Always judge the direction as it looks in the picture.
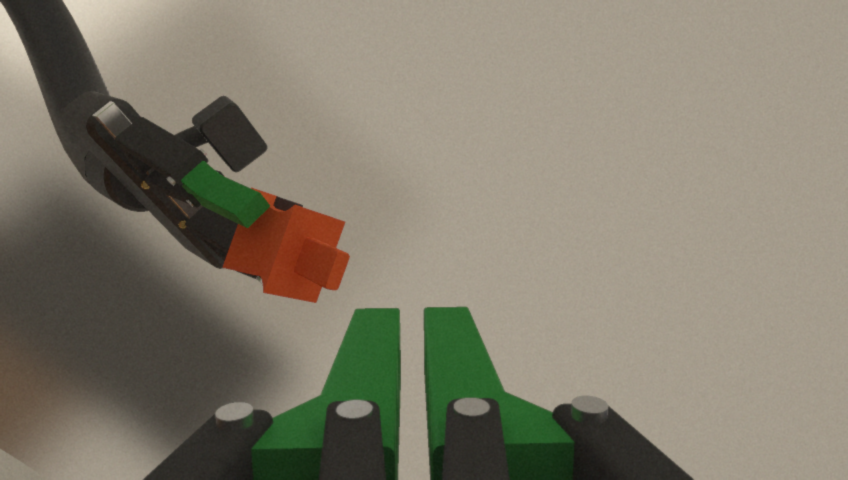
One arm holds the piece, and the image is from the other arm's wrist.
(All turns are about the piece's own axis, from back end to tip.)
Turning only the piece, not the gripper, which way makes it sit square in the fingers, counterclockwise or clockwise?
clockwise
